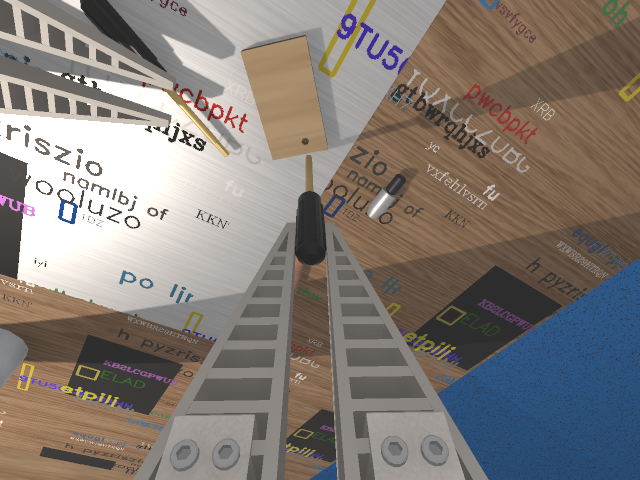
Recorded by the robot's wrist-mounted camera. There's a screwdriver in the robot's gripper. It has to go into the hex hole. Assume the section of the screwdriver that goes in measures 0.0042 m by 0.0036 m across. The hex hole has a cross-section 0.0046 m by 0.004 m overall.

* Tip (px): [308, 157]
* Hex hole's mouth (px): [305, 141]
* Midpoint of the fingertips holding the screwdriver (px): [310, 229]
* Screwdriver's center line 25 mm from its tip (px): [309, 175]
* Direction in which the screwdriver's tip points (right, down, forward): [-0.04, -0.60, 0.80]
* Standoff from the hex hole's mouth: 0.9 mm
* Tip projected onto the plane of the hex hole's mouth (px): [308, 157]
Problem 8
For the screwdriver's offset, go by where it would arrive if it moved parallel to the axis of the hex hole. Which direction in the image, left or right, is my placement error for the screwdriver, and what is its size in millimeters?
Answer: Right, 2.2 mm
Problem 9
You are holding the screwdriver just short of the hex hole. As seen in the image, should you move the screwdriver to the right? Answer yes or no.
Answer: No
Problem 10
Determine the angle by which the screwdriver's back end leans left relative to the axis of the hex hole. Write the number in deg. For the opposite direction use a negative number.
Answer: -0.7
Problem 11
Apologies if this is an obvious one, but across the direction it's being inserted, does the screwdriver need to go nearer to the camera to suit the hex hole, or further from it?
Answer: nearer
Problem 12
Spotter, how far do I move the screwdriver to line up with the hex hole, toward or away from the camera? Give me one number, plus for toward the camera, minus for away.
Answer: +10.0 mm
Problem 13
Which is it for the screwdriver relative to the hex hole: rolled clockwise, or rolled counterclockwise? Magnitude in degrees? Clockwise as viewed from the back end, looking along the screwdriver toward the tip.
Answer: Unclear from this view: somewhere between 32.0° clockwise and 3.0° counterclockwise. I'd look again from closer, or from another side.
